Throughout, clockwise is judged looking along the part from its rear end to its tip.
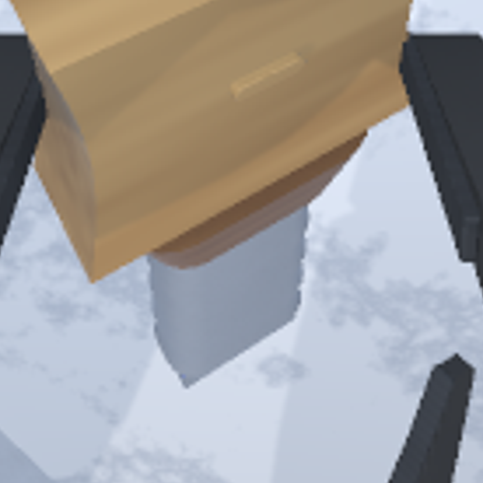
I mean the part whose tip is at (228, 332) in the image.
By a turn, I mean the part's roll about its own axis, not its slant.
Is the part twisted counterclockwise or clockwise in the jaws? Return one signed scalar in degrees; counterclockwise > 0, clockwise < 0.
31.3
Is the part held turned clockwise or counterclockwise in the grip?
counterclockwise
